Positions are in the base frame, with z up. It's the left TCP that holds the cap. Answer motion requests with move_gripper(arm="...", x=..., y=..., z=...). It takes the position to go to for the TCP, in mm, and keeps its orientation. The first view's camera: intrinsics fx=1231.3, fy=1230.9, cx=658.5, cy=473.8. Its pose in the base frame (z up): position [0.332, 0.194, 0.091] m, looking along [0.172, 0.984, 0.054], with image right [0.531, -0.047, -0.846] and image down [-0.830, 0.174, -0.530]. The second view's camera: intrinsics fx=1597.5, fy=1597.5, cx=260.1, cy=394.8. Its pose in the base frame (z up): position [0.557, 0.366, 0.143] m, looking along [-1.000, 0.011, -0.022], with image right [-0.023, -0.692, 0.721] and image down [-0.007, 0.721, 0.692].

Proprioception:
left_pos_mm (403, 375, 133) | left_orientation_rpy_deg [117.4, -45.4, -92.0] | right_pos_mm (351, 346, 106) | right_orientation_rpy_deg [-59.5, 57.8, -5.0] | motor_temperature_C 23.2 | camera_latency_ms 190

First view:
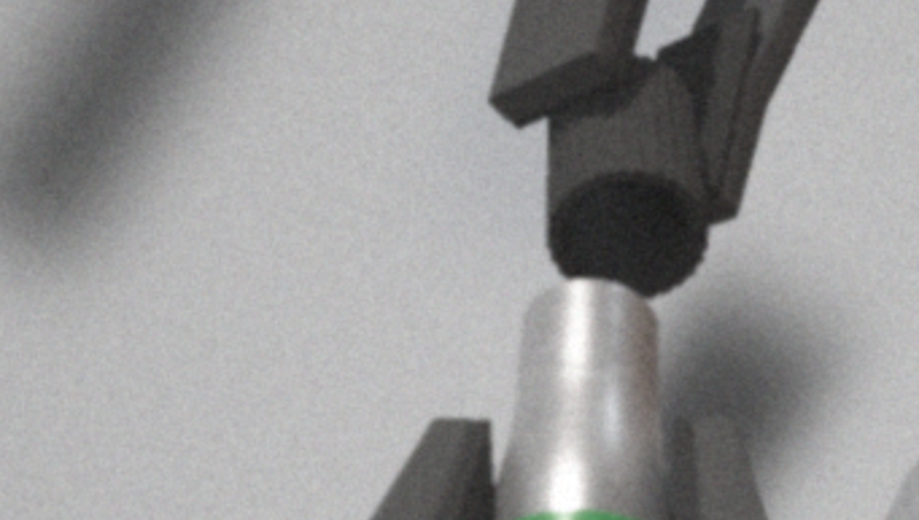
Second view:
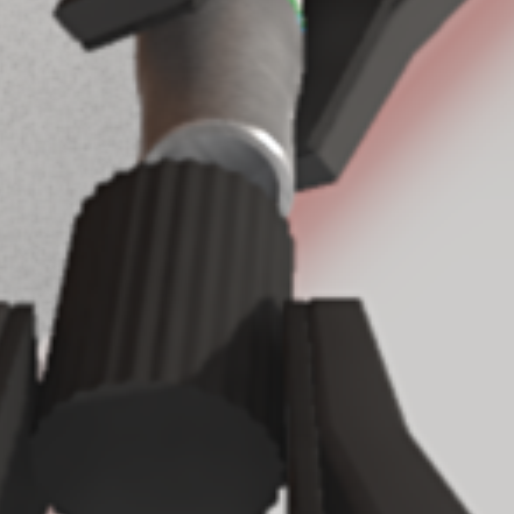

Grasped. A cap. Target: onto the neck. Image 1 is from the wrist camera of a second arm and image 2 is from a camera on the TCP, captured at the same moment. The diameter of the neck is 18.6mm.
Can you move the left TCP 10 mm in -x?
move_gripper(arm="left", x=393, y=375, z=133)

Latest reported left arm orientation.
[117.4, -45.4, -92.0]

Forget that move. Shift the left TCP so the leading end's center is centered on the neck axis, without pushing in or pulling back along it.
move_gripper(arm="left", x=400, y=375, z=137)
